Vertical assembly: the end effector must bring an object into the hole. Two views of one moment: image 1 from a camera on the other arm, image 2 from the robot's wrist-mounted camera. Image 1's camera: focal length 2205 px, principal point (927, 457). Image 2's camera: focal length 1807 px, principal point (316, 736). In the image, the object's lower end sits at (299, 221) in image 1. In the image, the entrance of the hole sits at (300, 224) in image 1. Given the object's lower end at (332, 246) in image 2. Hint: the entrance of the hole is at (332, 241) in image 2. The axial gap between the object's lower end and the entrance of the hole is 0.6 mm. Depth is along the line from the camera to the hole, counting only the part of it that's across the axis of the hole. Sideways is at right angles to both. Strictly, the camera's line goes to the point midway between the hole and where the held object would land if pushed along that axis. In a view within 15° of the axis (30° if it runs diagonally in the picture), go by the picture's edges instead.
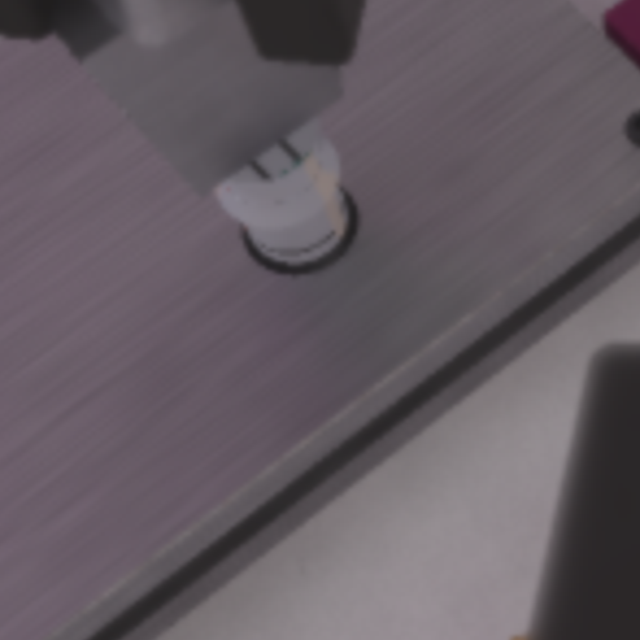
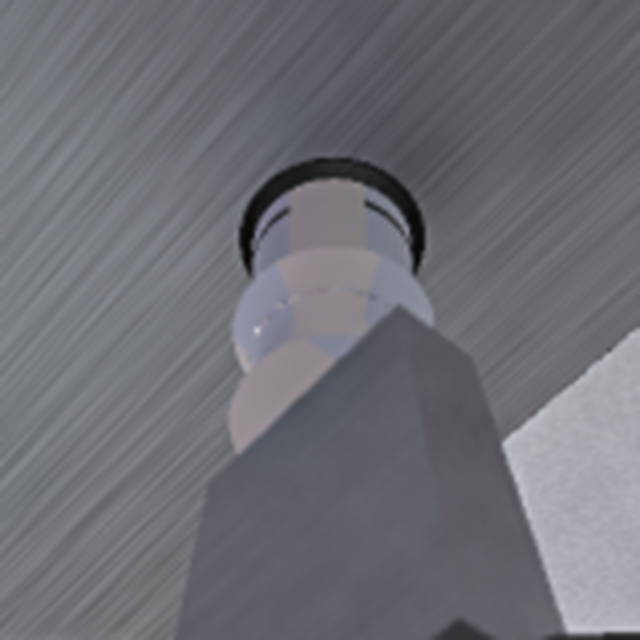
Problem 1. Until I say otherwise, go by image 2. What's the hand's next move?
It's lined up and straight, so slide it straight in.
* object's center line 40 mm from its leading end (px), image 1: (208, 25)
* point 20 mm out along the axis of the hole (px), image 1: (258, 133)
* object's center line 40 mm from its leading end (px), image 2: (339, 632)
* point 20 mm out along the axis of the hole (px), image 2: (335, 412)
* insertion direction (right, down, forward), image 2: [0.00, -0.75, 0.66]
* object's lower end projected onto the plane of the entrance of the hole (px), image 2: (332, 241)
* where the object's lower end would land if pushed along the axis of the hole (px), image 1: (300, 224)
